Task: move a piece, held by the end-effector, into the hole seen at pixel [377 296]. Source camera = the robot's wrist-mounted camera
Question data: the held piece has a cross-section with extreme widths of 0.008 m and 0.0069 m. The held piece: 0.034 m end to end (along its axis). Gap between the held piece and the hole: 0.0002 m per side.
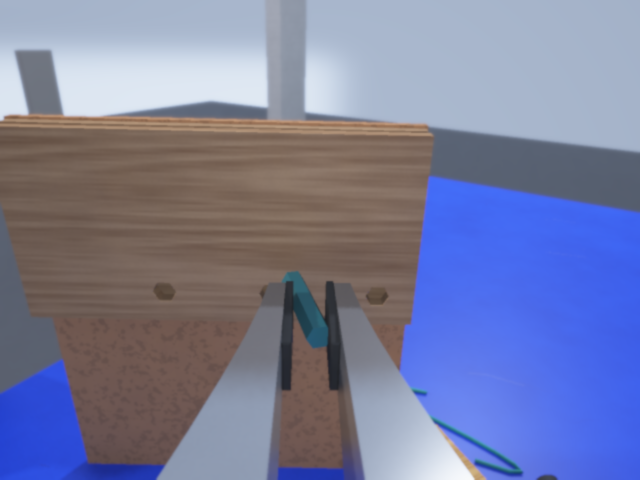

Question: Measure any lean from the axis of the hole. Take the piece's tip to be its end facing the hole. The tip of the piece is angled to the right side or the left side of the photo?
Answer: It is angled to the left side.
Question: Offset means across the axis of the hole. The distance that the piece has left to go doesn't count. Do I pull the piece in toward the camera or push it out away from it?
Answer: Push it out away from the camera, 12 mm.
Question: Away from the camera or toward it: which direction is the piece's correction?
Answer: Away from the camera.
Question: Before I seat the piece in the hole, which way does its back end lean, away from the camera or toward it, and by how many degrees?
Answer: Away from the camera, by 2 degrees.
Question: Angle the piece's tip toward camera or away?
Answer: away
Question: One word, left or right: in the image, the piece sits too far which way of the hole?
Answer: left
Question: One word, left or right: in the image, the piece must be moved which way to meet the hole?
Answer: right
